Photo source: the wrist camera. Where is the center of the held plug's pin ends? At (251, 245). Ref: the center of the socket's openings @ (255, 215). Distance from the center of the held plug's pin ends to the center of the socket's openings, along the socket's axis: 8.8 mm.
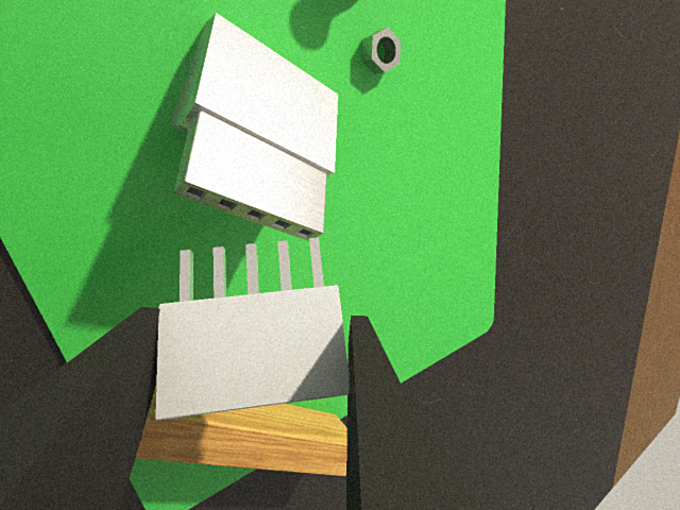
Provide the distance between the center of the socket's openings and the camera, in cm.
10.3 cm
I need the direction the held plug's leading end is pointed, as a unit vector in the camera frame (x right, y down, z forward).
[-0.12, -0.94, 0.31]
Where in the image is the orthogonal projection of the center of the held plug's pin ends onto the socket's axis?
(251, 245)
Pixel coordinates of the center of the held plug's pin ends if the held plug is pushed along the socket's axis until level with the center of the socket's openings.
(255, 215)
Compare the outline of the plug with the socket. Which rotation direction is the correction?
Clockwise
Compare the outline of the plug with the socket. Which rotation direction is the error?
Counterclockwise
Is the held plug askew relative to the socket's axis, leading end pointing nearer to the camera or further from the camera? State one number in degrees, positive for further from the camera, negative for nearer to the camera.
-1
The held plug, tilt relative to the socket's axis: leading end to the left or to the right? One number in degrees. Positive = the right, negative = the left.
-9
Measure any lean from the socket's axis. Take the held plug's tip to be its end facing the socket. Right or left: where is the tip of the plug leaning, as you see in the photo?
left
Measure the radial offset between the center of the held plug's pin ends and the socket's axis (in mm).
0 mm
